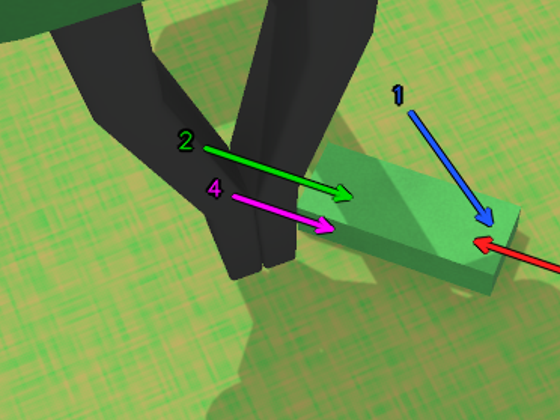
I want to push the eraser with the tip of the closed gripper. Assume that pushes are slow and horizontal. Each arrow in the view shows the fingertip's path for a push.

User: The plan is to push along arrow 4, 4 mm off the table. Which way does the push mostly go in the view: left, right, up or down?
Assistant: right

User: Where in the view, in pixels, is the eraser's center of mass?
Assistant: [408, 218]

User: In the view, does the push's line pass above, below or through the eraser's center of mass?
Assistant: Below it

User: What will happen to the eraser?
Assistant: It slides, and turns counterclockwise by about 15° (seen from above).
